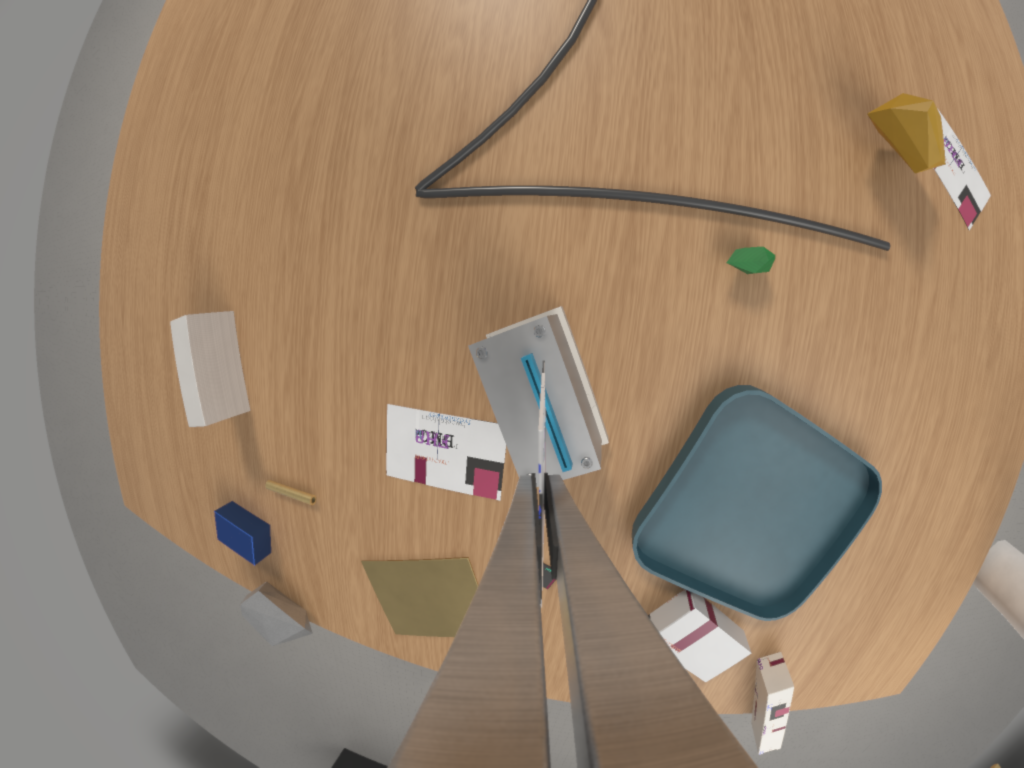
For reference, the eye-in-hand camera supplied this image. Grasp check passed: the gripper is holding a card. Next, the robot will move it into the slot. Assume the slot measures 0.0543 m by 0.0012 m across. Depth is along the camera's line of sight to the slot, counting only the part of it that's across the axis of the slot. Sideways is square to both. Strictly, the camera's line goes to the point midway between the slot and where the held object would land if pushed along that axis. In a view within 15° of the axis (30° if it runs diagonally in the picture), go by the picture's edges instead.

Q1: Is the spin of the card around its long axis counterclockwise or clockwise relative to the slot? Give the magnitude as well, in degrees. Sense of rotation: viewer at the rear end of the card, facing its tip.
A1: 20° clockwise

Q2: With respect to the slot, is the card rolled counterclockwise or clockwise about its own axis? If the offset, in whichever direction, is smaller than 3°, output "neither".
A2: Clockwise

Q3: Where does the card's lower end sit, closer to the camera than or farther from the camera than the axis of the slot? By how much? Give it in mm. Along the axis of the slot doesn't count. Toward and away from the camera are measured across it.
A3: 0.0 mm

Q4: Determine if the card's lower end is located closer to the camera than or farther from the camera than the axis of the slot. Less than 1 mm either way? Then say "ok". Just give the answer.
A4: ok

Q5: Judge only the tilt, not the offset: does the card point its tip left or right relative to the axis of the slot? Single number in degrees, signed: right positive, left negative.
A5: -8

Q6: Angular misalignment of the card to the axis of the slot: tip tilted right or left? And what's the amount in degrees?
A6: 8° left

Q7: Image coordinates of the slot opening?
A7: [546, 415]

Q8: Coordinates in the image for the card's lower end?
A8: [544, 420]

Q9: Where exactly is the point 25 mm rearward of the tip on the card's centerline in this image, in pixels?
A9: [543, 441]

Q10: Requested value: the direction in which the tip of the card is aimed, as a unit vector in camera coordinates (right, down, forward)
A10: [0.08, -0.24, 0.97]

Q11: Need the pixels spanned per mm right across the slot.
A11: 2.2

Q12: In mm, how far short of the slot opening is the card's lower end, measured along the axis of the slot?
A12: 9.0 mm

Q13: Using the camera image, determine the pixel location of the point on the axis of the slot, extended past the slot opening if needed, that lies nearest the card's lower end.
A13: [544, 420]

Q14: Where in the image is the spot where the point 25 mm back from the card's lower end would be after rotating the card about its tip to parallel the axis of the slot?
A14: [535, 438]

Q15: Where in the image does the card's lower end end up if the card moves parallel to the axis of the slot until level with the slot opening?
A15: [547, 415]
